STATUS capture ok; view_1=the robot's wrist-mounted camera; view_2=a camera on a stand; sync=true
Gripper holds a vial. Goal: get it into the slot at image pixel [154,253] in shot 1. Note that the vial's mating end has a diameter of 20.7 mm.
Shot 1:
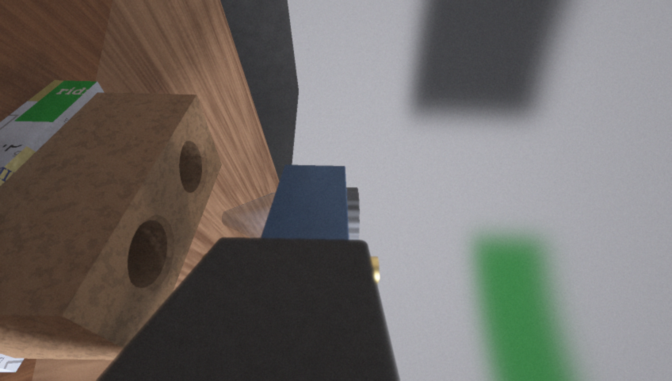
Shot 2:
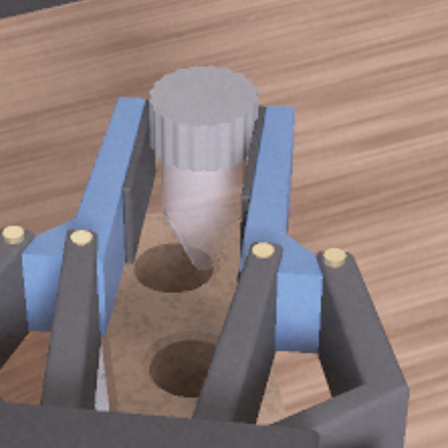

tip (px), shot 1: [224, 218]
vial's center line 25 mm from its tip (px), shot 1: [289, 219]
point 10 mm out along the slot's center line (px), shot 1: [184, 253]
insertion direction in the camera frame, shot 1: [-1.00, -0.02, -0.01]
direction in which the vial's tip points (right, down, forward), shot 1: [-1.00, -0.02, -0.01]
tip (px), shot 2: [203, 264]
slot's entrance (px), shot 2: [192, 363]
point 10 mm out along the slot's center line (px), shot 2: [192, 333]
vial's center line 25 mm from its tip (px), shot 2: [203, 184]
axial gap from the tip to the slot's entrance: 1.7 cm
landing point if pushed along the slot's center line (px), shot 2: [203, 314]
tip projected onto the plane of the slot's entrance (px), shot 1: [180, 217]

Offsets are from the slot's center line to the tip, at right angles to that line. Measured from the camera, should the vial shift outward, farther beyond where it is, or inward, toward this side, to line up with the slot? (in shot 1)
Inward

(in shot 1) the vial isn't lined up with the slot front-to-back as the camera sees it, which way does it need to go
forward, toward the camera

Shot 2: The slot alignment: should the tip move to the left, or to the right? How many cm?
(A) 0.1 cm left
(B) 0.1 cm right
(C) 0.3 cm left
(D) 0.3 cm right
C

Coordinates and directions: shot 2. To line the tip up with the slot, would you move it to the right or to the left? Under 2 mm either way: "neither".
left
